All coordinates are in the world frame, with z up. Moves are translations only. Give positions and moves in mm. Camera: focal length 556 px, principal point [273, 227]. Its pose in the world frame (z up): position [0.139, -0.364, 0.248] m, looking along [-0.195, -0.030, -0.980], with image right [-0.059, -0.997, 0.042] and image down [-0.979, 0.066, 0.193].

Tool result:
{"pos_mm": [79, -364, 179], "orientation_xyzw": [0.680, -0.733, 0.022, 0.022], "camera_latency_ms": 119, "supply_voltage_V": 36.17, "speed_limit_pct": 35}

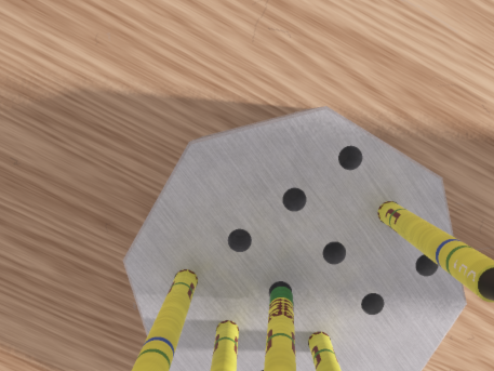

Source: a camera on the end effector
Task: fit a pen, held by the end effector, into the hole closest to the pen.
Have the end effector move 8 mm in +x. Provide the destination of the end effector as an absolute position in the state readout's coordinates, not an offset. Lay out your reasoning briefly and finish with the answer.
Now at [79, -364, 179]
Move by [8, 0, 0]
x: 79 + 8 = 87
y: -364 + 0 = -364
z: 179 + 0 = 179
=> [87, -364, 179]
